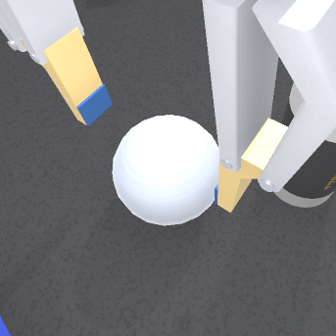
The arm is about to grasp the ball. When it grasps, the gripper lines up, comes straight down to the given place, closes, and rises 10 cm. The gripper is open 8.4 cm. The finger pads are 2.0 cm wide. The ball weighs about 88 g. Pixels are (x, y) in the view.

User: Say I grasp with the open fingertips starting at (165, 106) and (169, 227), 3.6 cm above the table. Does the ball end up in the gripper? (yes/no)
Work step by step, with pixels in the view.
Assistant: Way in: clear.
The fingers overlap it by 3.0 cm from their tips.
Width at the pads: 6.4 cm
Once gripped, the pads press on it about 10° from head-on.
Weight: about 88 g
Center of mass: (169, 169), 0.1 cm horizontally from the middle of where it's gripped
The pads can hold that.
Answer: yes
